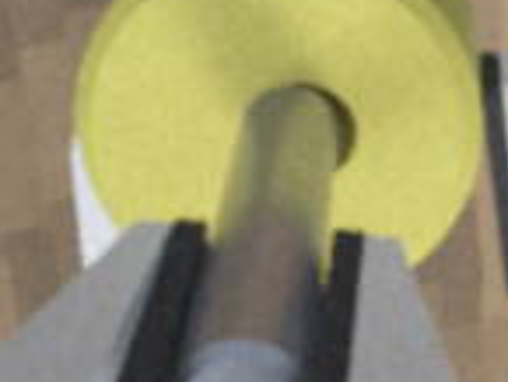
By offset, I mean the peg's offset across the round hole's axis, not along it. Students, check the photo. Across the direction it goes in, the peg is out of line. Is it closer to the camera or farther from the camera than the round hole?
Closer
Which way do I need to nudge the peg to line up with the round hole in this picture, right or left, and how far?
Right, 1.3 mm
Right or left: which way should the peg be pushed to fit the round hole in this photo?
It should be pushed to the right.
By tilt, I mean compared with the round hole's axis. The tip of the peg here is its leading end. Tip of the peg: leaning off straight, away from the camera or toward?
Away
